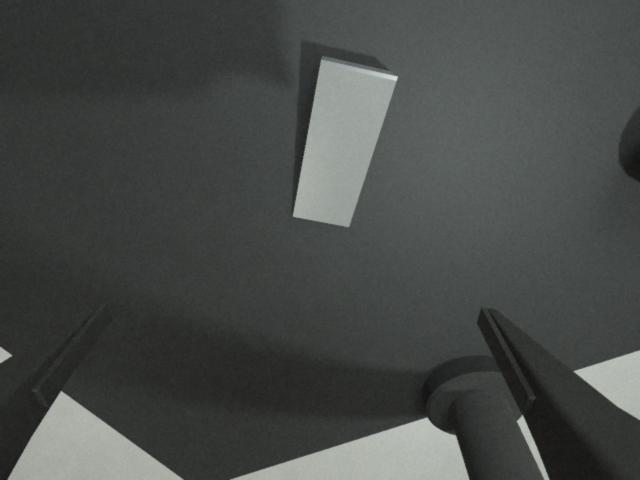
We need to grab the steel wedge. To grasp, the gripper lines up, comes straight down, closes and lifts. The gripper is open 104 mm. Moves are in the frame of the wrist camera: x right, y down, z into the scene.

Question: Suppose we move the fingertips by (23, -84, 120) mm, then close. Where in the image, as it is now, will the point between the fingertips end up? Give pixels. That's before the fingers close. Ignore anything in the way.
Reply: (344, 135)

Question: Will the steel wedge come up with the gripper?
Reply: Yes.
